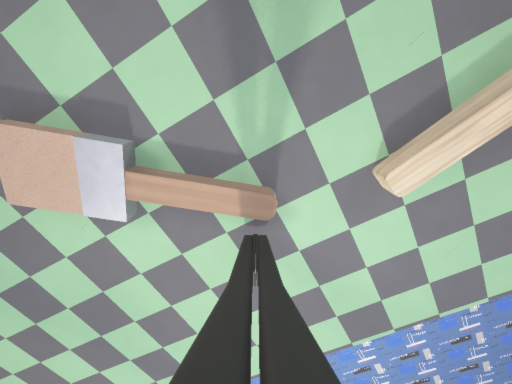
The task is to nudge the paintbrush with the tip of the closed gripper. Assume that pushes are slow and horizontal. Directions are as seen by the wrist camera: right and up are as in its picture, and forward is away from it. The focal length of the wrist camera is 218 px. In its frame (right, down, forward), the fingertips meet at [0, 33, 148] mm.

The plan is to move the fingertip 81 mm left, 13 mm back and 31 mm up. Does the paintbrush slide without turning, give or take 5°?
Yes
